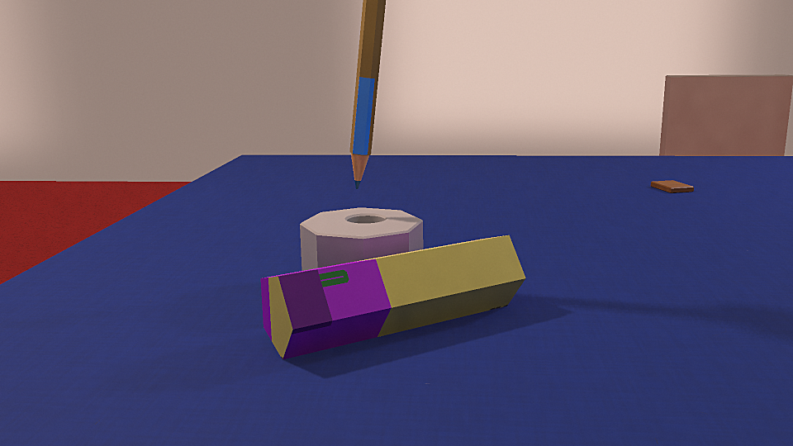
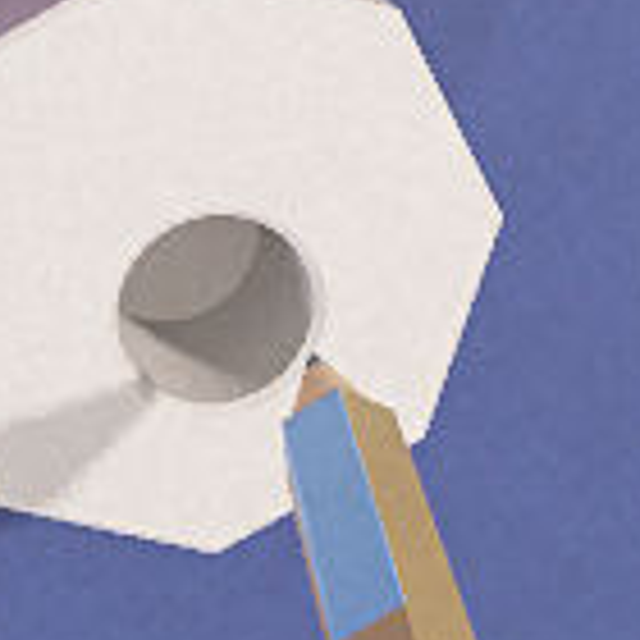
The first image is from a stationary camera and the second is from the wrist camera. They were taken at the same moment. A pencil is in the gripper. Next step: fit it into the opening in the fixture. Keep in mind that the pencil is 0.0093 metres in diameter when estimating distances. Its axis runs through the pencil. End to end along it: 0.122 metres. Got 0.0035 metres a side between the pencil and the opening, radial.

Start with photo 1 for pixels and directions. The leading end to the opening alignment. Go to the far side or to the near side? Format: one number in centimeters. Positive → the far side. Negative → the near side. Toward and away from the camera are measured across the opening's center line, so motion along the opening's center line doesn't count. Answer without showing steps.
-0.4
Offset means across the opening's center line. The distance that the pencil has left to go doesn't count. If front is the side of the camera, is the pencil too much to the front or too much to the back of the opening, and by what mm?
Too much to the back, 4 mm.
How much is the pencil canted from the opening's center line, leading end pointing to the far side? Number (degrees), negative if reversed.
3
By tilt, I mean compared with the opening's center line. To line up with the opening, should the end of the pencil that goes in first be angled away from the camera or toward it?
toward
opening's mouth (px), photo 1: (366, 218)
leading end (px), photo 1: (356, 188)
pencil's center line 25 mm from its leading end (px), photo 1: (362, 131)
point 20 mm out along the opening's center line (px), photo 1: (365, 172)
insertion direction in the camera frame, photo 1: [0.01, 0.97, 0.25]
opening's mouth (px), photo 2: (217, 314)
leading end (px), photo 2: (314, 358)
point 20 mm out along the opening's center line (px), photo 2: (271, 403)
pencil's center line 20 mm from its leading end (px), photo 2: (347, 471)
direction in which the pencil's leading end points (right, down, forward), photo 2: [-0.01, -0.39, 0.92]
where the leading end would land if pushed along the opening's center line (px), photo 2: (279, 306)
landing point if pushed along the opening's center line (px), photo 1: (357, 216)
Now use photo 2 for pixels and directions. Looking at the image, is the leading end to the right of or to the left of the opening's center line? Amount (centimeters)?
0.5 cm right
